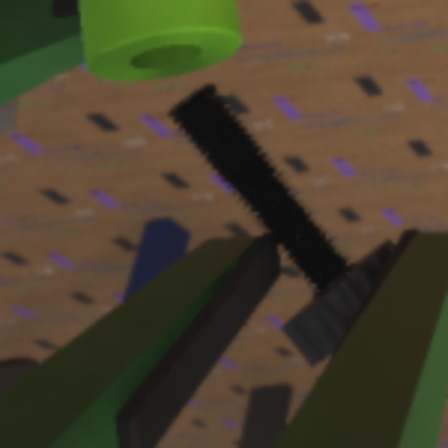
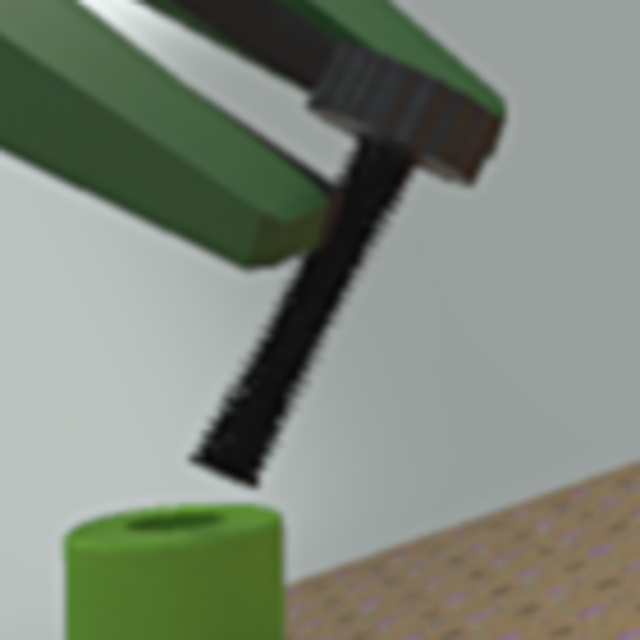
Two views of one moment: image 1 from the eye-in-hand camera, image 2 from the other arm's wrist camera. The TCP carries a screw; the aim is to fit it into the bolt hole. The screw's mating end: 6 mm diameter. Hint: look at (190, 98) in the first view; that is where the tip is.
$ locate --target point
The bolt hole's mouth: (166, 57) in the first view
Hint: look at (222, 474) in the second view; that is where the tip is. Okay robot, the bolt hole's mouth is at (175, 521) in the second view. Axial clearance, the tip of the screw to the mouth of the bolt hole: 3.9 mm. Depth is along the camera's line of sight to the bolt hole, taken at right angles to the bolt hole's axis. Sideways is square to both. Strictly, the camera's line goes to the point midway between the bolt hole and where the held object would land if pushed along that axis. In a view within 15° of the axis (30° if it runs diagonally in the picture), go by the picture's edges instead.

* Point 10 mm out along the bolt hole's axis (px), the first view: (177, 143)
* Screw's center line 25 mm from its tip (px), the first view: (324, 267)
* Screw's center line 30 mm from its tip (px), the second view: (406, 114)
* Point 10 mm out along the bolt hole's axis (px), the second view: (174, 388)
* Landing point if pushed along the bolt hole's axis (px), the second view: (223, 527)
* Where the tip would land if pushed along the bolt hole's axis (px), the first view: (185, 66)

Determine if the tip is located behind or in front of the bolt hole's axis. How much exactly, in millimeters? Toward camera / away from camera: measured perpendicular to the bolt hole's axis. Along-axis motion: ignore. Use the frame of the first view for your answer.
Behind, 4.7 mm

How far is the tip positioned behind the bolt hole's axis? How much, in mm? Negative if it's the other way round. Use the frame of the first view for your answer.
4.7

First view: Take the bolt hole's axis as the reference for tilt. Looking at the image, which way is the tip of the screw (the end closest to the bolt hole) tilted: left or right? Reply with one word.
left

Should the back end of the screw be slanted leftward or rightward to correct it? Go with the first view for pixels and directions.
It should be slanted leftward.

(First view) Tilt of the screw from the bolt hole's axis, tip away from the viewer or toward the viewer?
Toward

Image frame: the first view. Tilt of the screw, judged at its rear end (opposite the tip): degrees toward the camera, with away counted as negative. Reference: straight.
-7.9°

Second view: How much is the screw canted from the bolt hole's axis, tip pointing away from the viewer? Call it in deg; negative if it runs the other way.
-2.9

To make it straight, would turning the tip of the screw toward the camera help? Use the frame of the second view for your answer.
No
